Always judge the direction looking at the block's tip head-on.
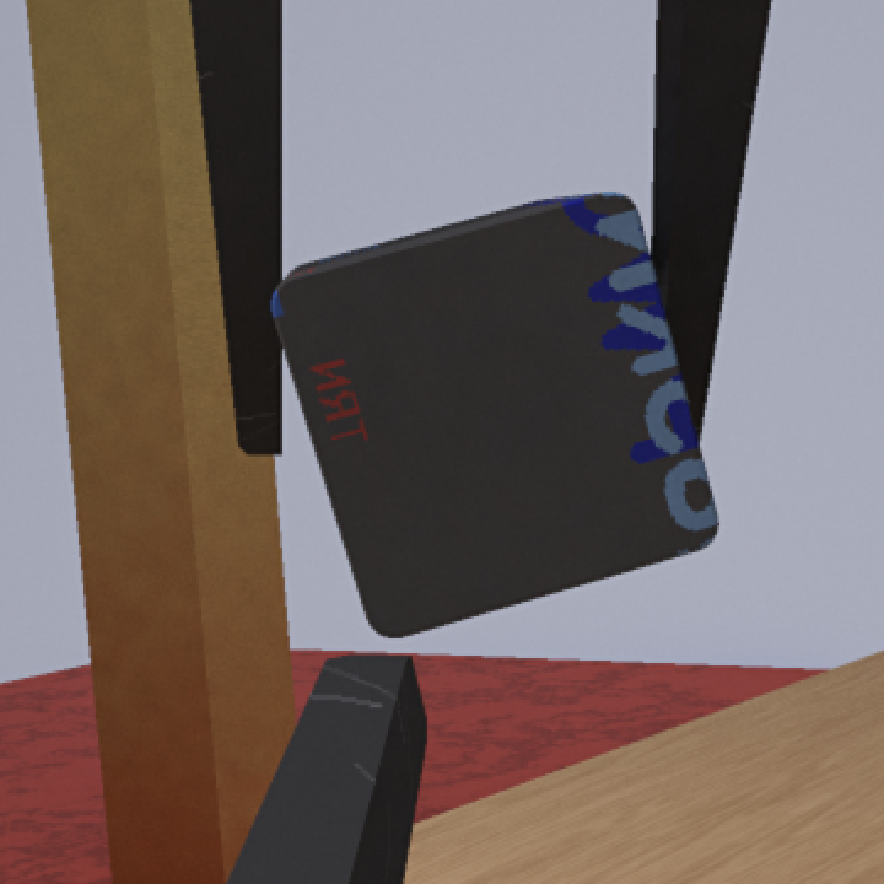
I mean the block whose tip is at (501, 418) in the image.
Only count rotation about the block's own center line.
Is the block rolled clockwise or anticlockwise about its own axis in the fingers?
anticlockwise
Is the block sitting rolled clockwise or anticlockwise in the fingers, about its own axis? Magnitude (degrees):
anticlockwise, 17°
